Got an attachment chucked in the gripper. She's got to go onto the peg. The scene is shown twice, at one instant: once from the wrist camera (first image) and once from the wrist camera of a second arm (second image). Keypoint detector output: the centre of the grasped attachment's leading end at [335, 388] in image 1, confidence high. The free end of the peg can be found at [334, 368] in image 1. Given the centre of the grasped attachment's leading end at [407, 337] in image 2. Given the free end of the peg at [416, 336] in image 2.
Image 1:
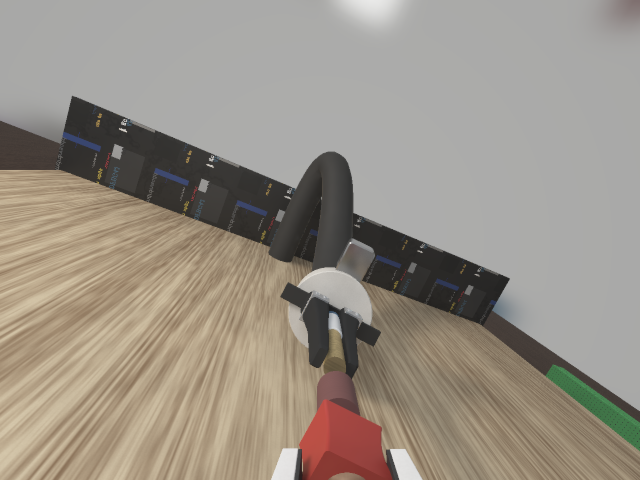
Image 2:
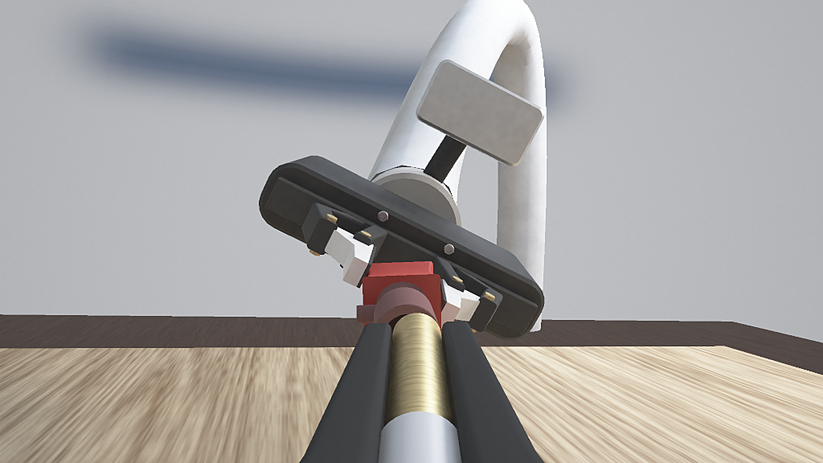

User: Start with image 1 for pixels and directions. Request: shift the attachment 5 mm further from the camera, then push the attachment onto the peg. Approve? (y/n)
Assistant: No. That move goes the wrong way. Swing the attachment's tail end 6° nearer to the camera, pivoting on its leading end. Move the attachment 5 mm nearer to the camera. Then push it straight on.
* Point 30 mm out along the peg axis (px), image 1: [337, 398]
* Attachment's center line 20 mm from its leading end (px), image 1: [338, 416]
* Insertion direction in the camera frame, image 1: [0.02, 0.01, 1.00]
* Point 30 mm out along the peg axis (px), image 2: [416, 298]
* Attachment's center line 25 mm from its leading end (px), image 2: [403, 313]
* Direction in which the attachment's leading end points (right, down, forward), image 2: [0.06, 0.12, -0.99]
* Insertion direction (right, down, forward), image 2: [0.00, 0.19, -0.98]
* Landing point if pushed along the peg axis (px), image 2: [407, 353]
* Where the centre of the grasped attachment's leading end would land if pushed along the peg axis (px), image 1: [334, 378]

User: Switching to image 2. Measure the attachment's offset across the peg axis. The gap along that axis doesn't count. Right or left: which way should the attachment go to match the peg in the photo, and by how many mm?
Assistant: Right, 3 mm

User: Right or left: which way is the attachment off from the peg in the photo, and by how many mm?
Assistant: Left, 3 mm
